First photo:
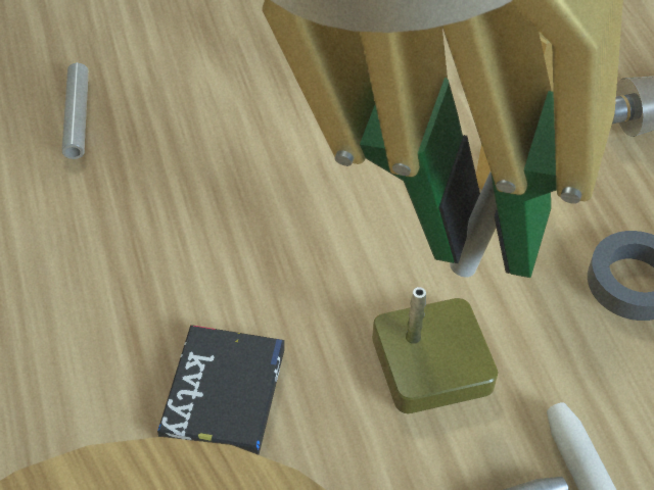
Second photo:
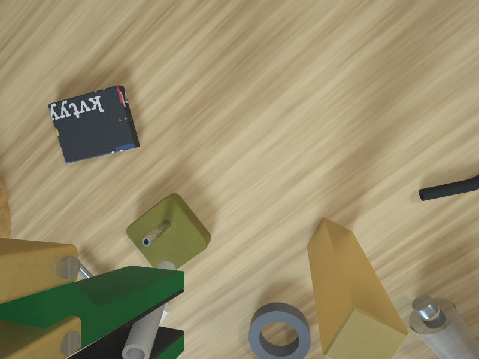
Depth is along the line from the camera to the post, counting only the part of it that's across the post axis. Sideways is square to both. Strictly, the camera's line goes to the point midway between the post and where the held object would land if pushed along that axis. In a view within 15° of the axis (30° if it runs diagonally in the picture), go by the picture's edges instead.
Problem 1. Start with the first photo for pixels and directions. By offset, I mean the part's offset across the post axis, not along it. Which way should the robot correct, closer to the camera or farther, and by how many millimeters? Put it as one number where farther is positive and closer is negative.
-8 mm

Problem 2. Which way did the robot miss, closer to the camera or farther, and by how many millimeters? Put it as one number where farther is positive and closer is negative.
+8 mm

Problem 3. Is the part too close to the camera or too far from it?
Too far

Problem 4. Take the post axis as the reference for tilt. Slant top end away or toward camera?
toward

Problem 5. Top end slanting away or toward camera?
away

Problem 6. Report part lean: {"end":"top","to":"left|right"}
{"end":"top","to":"right"}

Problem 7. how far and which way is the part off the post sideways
11 mm right
